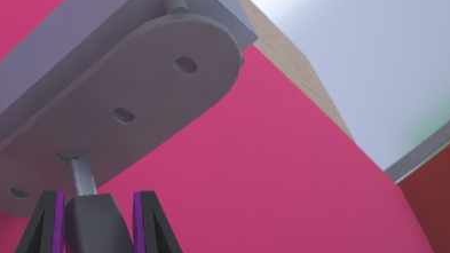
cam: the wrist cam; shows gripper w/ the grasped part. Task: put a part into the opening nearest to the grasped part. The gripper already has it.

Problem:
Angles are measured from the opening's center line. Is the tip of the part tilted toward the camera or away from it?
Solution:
toward
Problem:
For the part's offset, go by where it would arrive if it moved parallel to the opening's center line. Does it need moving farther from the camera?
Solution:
Yes.
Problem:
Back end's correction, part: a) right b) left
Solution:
b
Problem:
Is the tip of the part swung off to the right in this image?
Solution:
No.
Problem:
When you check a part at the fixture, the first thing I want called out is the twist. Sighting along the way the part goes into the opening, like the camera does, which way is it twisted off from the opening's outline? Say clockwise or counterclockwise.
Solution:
counterclockwise
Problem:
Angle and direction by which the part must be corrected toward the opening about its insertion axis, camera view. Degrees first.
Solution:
27° clockwise
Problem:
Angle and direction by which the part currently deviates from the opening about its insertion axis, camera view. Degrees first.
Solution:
27° counterclockwise
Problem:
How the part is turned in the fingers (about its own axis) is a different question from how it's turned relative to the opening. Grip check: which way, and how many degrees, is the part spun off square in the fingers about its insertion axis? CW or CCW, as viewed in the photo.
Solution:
CW 20°
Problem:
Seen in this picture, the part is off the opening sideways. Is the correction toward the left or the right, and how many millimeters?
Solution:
Toward the left, 3.2 mm
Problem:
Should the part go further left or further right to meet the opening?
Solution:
left
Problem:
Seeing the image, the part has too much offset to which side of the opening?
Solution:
The right
